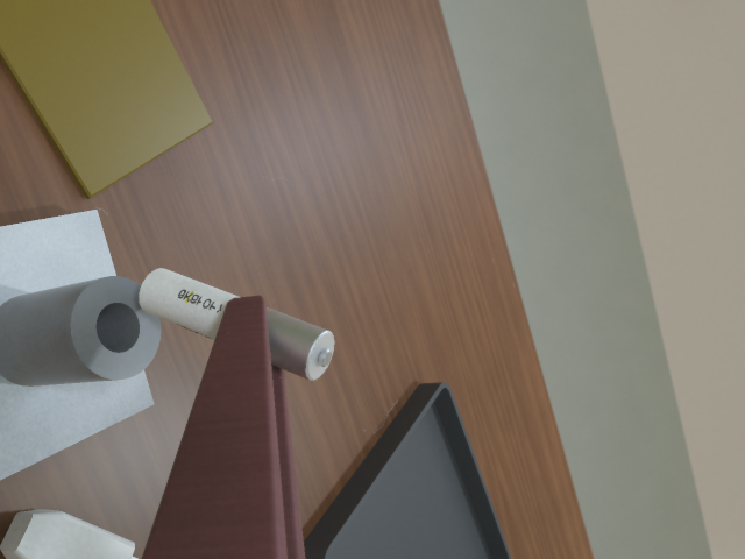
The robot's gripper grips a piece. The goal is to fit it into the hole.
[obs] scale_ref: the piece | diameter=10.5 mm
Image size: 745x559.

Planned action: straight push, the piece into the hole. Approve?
Not yet. Swing the piece's tail end 25° toward the top of the picture and 8° toward the viewer, pivoting on its tip. Shift the piece 6.8 mm toward the bottom of the picture and 7.4 mm toward the viewer. Then slide it straight in.
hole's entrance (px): [118, 327]
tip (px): [154, 290]
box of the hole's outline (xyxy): [96, 302, 139, 352]
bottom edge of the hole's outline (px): [122, 352]
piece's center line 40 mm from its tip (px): [305, 349]
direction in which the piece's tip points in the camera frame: [-0.87, -0.29, 0.39]
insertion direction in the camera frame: [-0.82, 0.13, 0.56]
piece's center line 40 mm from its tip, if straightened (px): [290, 264]
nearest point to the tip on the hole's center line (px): [132, 325]
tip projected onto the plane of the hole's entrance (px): [141, 292]
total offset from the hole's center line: 10.1 mm
